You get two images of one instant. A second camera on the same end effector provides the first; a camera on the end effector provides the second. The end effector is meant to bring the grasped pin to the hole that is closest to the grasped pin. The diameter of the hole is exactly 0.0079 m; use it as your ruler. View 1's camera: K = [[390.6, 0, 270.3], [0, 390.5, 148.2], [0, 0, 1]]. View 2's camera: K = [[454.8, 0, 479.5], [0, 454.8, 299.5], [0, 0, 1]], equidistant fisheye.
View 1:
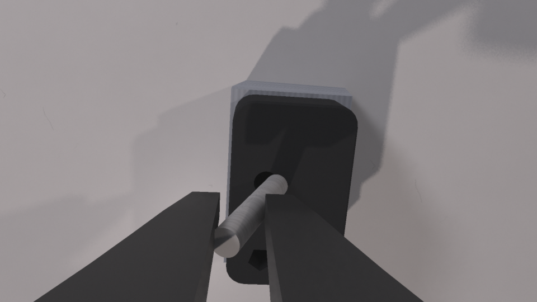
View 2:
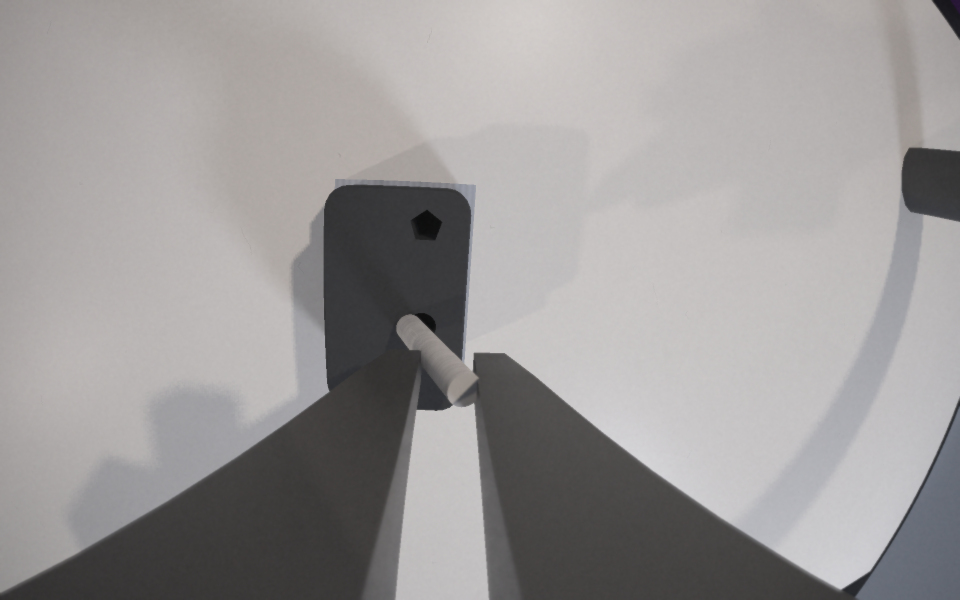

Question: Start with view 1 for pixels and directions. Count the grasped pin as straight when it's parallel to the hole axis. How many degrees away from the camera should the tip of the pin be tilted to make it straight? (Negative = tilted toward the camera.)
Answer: -4°

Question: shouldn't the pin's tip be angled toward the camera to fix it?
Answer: yes

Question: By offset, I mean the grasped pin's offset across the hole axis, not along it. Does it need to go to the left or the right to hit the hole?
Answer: left

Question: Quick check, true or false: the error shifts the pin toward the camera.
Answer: False

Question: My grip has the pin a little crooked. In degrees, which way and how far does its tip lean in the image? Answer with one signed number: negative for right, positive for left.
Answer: -20°

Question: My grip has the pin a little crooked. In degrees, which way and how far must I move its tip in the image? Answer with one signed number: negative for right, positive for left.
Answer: 20°
